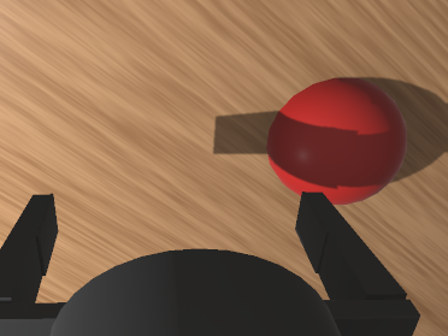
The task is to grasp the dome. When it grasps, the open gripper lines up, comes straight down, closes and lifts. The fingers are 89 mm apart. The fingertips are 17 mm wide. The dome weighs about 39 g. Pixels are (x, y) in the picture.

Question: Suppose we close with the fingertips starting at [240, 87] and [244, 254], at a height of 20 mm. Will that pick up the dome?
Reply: No.
